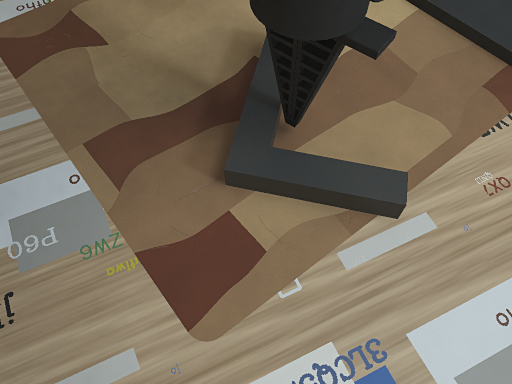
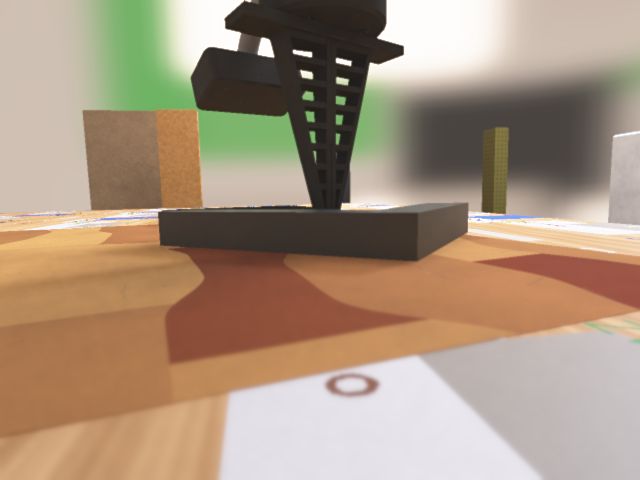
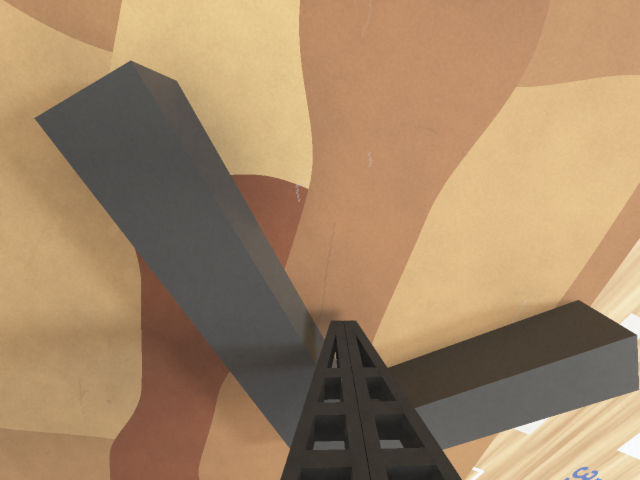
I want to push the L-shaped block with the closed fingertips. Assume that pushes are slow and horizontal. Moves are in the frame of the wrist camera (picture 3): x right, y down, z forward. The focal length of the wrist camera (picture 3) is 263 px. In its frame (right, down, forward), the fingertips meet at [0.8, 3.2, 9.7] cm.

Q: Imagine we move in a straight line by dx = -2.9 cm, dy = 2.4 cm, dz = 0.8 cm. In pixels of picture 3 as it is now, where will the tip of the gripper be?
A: [267, 381]

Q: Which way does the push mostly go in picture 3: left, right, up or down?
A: left

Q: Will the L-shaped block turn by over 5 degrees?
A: Yes.

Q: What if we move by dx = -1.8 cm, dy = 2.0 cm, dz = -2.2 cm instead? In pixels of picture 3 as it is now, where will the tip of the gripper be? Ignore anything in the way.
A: [286, 422]
